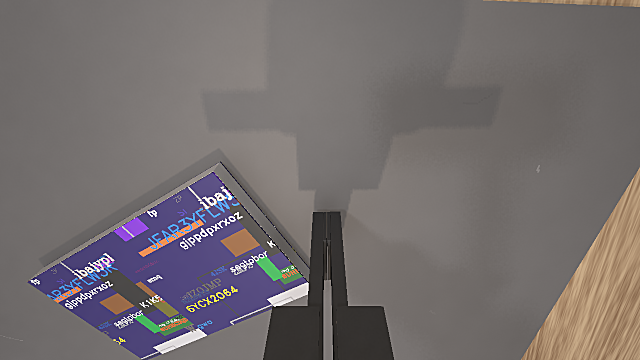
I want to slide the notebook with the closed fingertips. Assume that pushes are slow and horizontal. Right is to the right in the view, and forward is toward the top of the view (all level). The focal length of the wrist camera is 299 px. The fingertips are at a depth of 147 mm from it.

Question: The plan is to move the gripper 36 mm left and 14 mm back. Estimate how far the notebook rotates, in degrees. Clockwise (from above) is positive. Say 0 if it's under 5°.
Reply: 0

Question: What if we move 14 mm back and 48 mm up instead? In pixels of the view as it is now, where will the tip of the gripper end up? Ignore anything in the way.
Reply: [327, 343]

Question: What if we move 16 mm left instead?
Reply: [293, 231]
